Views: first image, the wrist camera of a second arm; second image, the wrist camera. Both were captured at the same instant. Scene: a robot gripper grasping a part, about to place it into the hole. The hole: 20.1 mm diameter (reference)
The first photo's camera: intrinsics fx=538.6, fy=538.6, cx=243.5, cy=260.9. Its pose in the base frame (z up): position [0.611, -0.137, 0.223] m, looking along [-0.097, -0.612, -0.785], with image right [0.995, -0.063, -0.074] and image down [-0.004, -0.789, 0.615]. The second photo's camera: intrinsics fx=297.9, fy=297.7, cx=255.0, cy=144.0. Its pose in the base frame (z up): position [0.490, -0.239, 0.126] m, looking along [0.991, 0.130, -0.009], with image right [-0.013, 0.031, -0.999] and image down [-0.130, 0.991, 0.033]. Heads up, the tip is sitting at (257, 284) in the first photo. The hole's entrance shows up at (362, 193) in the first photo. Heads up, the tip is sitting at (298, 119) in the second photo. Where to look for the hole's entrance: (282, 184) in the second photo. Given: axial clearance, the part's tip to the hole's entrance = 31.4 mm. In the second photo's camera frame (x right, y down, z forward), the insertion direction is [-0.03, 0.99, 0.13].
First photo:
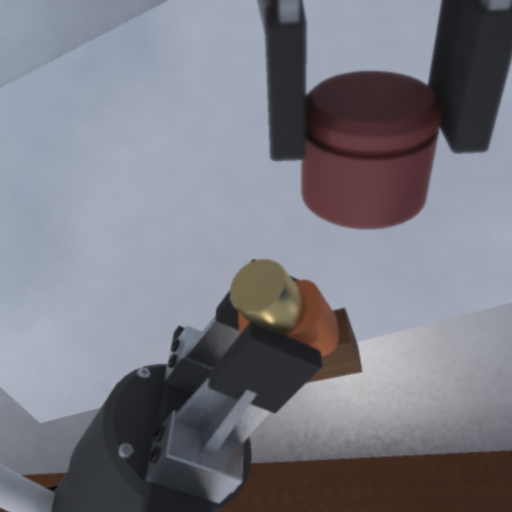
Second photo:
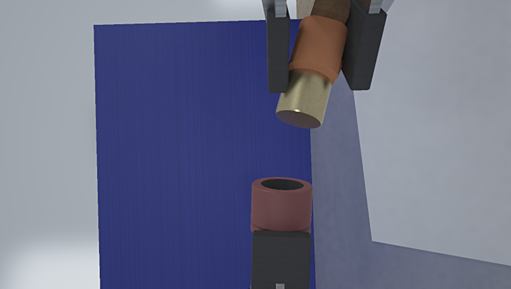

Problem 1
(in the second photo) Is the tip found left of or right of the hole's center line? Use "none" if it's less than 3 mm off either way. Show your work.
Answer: Tip at (298, 119), hole at (282, 184)
Gap along the axis ≈ 31.4 mm
Pushed straight in, it lands at (294, 202)
Its miss has a component of 12.7 px right
Scale that way ≈ 2.37 px/mm
Offset = 12.7 / 2.37 = 5.4 mm
Answer: right
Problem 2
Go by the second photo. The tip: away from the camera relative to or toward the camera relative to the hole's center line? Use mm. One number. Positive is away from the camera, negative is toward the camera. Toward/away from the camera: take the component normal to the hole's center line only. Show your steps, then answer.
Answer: The second photo: tip at (298, 119), hole at (282, 184)
The first photo: tip at (257, 284), hole at (362, 193)
Let g be the gap along the axis, d the offset away from the second photo's camera, and s the offset to the right in the second photo
s ≈ 5.4 mm
In the second photo it looks 23.7 mm out along the axis: 0.97 g + 0.26 d - 0.01 s = 23.7
In the first photo it looks -26.3 mm across the axis (right is positive): 0.96 d - 0.27 s = -26.3
Solving: g = 31.4 mm, d = -25.9 mm
Answer: -25.9
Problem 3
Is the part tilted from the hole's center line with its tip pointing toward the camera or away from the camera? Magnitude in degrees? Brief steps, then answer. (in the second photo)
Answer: If it were straight, the part would be seen about 88° from end-on
It's seen about 109° from end-on
Its back end leans 109 - 88 = 21° away from the camera, so its tip points toward the camera
Answer: 21 degrees toward
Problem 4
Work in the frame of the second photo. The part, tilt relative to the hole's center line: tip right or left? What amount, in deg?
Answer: 12 degrees left
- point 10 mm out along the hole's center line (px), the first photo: (359, 227)
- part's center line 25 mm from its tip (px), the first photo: (288, 323)
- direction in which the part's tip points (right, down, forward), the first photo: [-0.41, -0.52, -0.75]
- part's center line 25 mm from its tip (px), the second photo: (313, 60)
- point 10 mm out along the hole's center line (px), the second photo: (283, 163)
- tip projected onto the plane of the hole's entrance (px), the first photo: (250, 190)
